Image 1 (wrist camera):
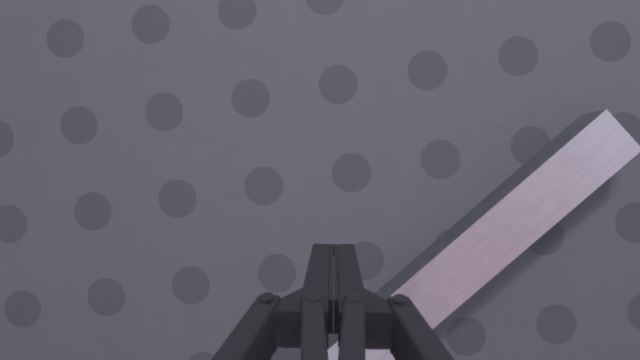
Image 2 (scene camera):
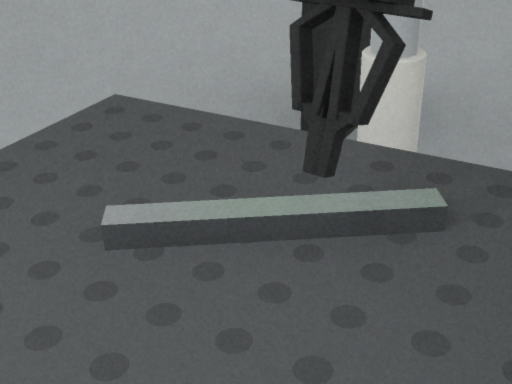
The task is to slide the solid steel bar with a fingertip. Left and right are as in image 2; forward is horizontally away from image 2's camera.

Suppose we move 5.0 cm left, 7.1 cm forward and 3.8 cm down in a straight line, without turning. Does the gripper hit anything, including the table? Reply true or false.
false
